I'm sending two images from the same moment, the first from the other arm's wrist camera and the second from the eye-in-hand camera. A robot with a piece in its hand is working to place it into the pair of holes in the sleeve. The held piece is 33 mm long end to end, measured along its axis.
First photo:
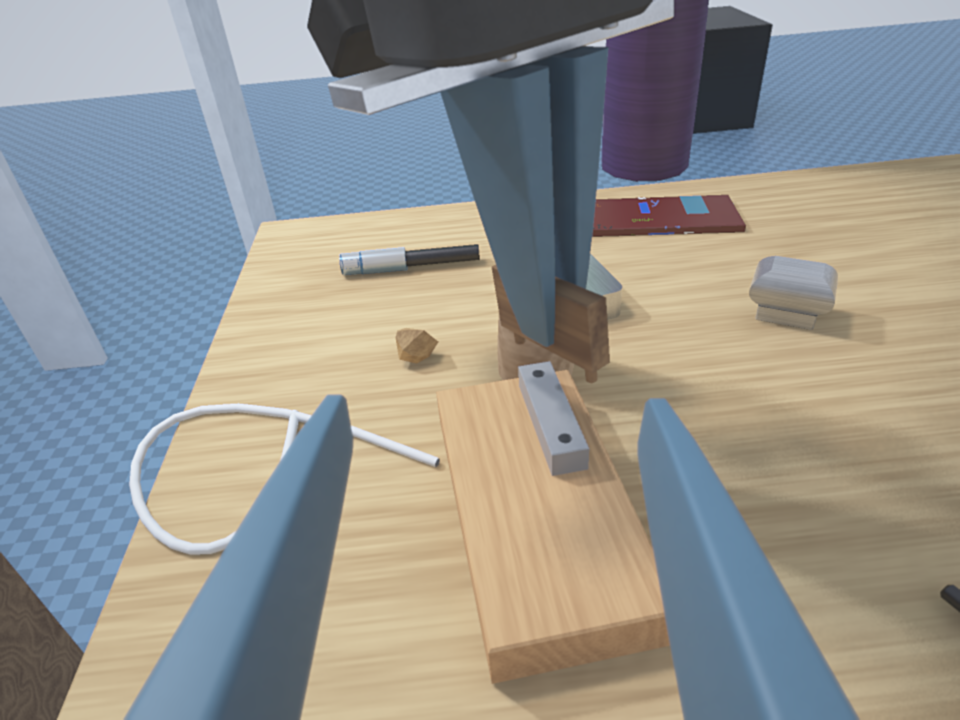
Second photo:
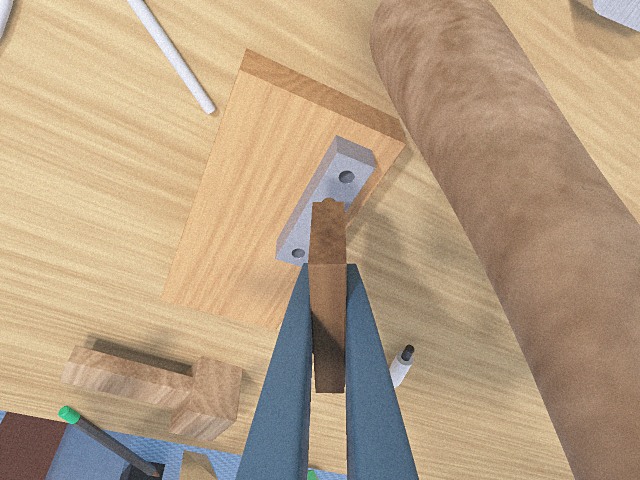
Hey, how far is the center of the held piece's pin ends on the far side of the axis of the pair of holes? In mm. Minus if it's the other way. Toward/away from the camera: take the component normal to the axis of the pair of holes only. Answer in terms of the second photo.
-1.2
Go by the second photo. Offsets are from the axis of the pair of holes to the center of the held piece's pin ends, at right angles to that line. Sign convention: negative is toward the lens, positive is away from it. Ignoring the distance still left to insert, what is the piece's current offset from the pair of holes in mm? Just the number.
-1.2
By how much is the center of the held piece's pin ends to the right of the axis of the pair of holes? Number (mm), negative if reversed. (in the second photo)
2.6
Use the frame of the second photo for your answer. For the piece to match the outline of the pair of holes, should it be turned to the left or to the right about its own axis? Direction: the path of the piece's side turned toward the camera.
Right
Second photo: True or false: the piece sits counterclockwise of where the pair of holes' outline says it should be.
True.
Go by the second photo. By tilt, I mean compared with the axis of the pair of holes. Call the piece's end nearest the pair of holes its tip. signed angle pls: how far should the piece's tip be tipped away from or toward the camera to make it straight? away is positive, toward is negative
-6°
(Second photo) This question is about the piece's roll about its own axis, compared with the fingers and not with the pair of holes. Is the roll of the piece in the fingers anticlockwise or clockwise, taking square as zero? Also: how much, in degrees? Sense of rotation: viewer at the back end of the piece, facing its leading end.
1 degree anticlockwise
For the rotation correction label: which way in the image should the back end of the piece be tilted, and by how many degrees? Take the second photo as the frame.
Right, 2°
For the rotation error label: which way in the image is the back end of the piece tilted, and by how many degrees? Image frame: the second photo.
Left, 2°
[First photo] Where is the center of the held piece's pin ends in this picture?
(554, 360)
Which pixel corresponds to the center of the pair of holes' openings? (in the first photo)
(551, 403)
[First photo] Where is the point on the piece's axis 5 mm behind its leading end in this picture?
(552, 349)
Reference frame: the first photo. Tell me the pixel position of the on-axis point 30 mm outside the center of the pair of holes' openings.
(551, 338)
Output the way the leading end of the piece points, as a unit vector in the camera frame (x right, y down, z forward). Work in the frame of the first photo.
[0.16, 0.82, 0.55]
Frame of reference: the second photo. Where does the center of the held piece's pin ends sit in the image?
(329, 254)
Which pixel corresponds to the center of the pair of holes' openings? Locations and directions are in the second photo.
(320, 218)
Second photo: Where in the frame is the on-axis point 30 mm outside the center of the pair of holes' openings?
(322, 286)
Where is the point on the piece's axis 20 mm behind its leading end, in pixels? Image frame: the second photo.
(329, 301)
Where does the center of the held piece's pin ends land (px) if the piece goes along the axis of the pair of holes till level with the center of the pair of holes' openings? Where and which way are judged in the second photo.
(328, 215)
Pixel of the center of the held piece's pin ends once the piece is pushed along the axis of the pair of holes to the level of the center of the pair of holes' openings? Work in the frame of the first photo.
(554, 399)
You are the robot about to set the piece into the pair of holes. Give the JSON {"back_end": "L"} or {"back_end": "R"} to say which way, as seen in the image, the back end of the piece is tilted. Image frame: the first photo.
{"back_end": "L"}
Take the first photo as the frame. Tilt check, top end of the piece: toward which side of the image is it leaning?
Left
